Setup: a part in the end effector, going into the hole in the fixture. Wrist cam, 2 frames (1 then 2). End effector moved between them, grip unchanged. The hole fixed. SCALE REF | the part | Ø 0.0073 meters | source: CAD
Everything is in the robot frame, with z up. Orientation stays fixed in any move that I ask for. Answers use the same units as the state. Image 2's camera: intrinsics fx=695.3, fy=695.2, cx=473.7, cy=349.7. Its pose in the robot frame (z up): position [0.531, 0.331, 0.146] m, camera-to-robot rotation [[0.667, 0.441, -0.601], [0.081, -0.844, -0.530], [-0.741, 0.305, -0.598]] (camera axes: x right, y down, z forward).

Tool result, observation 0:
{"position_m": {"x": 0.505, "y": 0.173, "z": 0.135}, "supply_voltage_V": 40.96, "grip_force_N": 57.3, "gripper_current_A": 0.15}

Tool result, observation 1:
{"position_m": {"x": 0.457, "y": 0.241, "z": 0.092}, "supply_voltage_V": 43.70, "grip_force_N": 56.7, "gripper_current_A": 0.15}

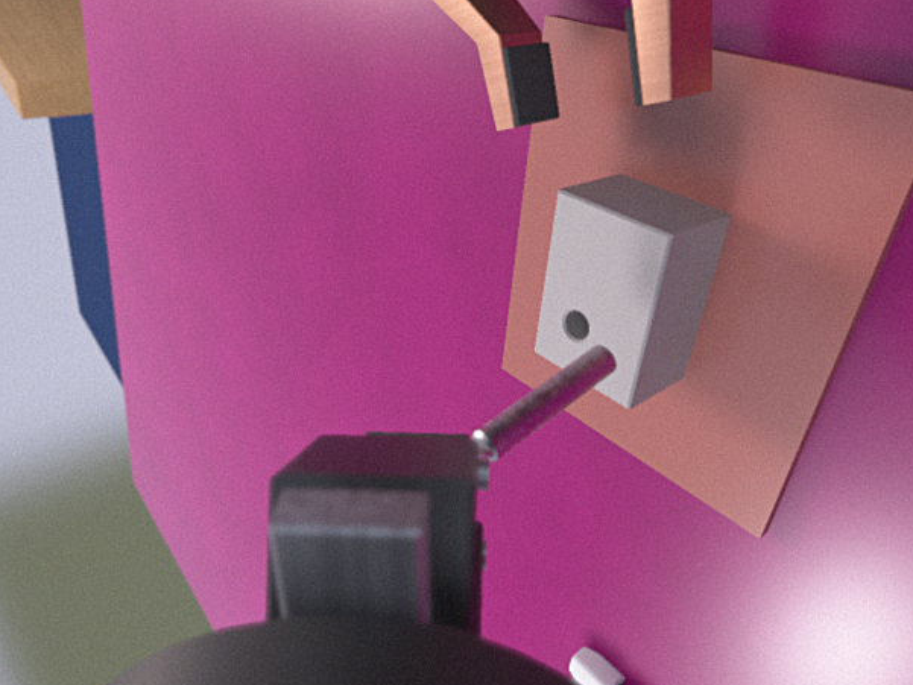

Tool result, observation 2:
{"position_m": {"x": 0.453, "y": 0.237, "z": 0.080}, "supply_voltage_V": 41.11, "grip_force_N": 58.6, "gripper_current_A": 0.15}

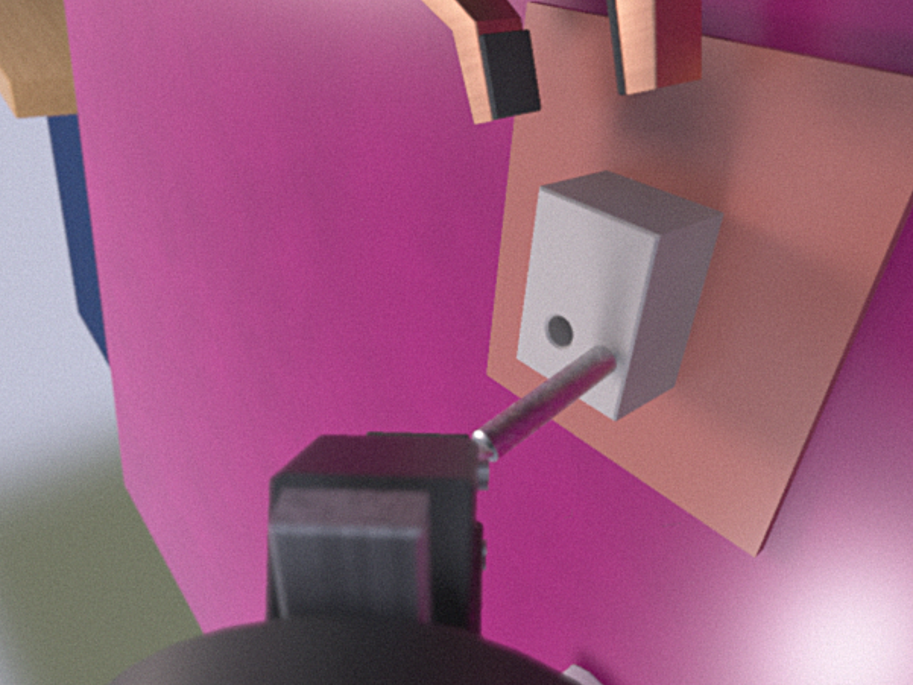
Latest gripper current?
0.15 A
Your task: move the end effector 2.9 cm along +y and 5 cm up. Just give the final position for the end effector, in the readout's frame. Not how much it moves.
{"x": 0.453, "y": 0.266, "z": 0.130}
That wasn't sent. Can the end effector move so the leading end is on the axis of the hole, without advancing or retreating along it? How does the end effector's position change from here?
{"x": -0.015, "y": -0.001, "z": 0.000}
